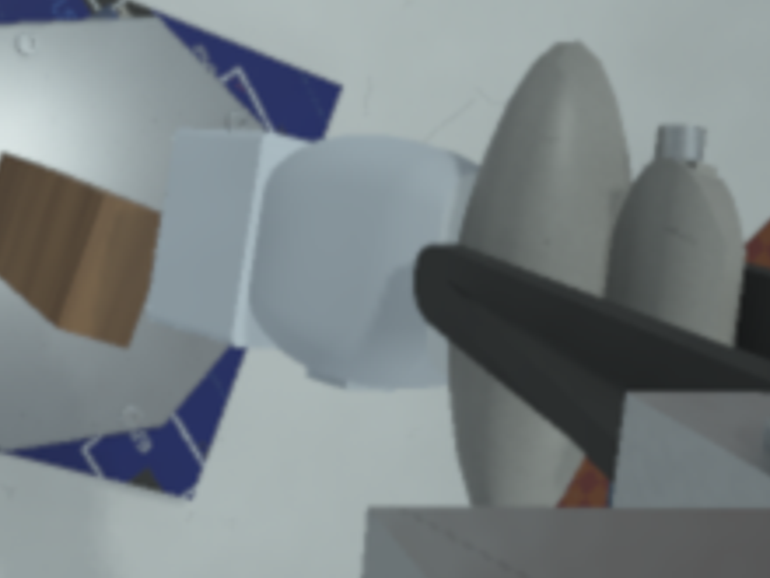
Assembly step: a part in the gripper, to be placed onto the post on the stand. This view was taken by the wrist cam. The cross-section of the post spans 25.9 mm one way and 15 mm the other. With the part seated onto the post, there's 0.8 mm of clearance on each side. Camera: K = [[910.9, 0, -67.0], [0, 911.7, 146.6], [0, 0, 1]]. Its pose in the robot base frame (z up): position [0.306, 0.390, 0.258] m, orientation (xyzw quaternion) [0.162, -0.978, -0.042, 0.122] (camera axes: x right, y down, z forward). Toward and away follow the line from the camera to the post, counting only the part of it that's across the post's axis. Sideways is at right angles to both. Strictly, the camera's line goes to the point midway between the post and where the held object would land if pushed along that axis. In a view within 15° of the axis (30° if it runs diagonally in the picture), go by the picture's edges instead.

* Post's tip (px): (116, 273)
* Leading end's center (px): (202, 230)
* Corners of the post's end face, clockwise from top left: (104, 193), (175, 217), (128, 349), (56, 328)
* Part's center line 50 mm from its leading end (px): (538, 287)
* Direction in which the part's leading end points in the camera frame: [-0.52, -0.05, 0.85]
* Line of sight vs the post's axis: 29 degrees
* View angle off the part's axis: 48 degrees
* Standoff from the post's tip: 19 mm
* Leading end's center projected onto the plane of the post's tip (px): (148, 207)
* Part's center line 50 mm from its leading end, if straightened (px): (437, 327)
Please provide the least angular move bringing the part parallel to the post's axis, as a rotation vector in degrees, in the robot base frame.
[-9, 16, 0]
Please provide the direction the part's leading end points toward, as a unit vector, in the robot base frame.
[0.28, 0.16, -0.95]
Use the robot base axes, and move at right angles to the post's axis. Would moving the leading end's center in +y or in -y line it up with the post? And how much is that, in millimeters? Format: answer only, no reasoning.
+y, 13 mm
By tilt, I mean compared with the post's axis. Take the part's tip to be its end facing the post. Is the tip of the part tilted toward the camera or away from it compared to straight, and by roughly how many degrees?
Toward the camera, 15°
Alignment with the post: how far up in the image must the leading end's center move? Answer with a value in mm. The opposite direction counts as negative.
-13
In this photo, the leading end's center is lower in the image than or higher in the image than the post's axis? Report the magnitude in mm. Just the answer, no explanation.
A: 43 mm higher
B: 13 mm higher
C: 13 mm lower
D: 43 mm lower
B
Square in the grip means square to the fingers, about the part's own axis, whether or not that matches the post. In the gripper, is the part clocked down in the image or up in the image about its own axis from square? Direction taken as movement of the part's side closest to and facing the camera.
Up
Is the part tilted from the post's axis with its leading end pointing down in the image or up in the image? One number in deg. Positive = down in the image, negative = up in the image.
11
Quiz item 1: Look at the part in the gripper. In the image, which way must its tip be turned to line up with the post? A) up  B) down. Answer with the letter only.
A
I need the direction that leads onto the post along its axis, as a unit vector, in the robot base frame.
[0.00, 0.00, -1.00]
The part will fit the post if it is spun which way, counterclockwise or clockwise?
clockwise
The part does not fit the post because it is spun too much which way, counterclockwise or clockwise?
counterclockwise
